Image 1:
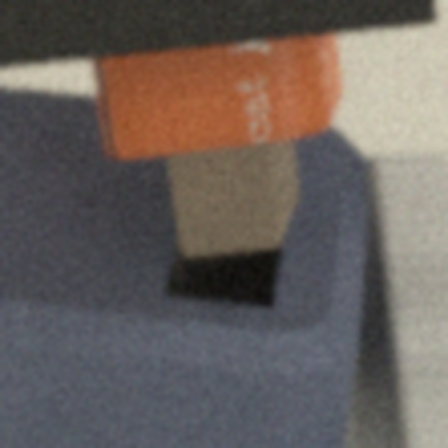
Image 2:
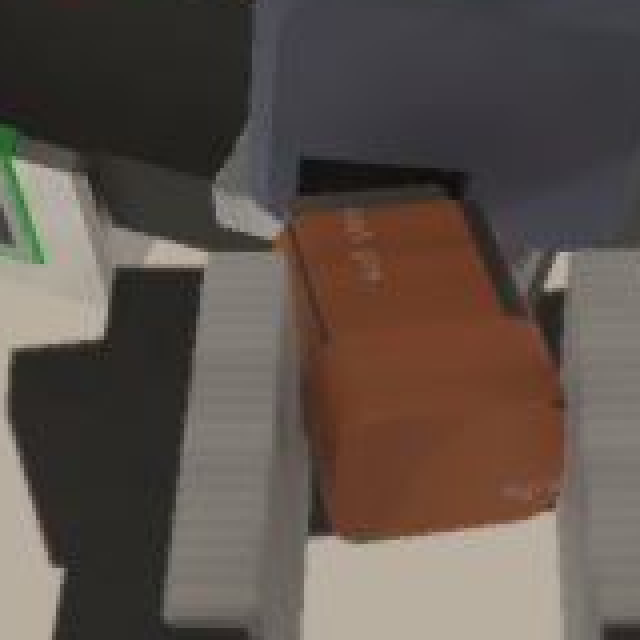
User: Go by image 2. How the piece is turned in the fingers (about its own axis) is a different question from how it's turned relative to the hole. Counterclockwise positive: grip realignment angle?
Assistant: +6.7°

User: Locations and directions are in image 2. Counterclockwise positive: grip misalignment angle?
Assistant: -6.7°

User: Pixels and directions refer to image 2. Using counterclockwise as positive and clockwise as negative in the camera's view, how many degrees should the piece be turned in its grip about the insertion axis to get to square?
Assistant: +6.7°

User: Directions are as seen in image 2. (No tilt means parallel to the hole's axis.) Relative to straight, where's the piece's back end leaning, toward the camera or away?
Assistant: It's leaning toward the camera.

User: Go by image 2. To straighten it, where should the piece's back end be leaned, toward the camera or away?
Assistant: It should be leaned away from the camera.

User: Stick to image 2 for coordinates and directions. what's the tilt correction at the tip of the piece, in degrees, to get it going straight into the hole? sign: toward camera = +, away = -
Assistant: +13.3°

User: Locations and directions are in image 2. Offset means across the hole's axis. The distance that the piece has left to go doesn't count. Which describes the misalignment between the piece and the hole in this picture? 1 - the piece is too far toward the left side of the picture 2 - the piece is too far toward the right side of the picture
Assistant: 1

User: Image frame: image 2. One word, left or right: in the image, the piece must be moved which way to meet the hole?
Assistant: right

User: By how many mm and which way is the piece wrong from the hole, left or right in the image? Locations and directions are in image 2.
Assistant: 1.6 mm left

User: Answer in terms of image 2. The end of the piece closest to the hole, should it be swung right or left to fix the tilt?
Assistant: It should be swung right.

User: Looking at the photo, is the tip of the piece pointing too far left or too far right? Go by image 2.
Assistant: It's pointing too far left.

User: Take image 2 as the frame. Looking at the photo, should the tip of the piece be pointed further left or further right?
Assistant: It should be pointed further right.

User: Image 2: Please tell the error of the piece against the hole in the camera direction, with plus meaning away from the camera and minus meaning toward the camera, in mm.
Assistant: +0.8 mm
